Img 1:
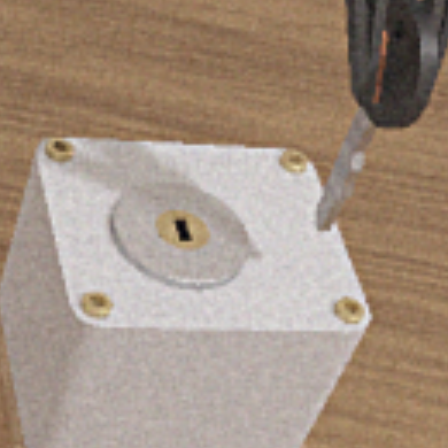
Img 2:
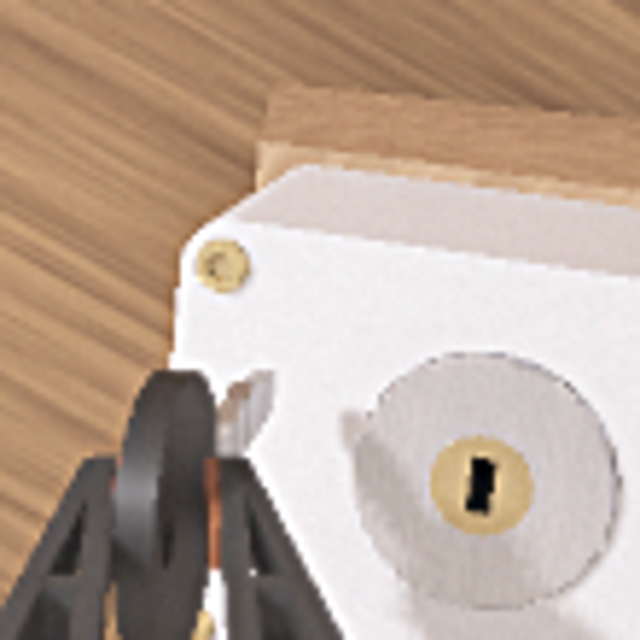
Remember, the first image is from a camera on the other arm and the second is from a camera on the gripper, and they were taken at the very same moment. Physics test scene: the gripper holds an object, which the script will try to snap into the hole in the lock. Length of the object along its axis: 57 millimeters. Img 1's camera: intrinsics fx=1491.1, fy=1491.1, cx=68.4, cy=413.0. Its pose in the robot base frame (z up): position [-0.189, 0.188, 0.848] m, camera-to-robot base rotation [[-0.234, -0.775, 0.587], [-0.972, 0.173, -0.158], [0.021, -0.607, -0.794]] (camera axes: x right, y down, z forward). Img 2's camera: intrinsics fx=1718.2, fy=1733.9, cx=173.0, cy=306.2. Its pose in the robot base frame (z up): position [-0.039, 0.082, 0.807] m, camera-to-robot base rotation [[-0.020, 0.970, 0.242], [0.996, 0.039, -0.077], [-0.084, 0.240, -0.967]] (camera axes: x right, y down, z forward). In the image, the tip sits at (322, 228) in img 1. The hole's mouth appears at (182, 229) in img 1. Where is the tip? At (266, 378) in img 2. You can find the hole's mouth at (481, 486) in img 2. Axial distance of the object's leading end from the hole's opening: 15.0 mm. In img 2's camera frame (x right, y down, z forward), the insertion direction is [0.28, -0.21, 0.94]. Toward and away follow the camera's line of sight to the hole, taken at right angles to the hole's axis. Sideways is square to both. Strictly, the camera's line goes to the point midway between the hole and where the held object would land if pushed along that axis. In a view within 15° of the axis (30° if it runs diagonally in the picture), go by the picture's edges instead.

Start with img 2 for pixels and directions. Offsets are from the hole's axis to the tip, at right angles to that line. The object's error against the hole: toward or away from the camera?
Toward

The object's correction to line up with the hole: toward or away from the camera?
Away

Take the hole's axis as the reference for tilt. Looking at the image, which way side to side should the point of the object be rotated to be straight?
Right

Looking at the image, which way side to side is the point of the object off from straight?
Left

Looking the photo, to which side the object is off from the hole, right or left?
Left

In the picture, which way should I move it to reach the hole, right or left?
right
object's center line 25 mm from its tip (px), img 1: (360, 139)
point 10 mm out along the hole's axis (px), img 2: (471, 513)
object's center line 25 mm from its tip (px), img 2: (217, 445)
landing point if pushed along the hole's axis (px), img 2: (294, 346)
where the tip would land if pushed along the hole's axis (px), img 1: (299, 276)

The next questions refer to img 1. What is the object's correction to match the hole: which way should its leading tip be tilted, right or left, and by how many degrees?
Left, 2 degrees
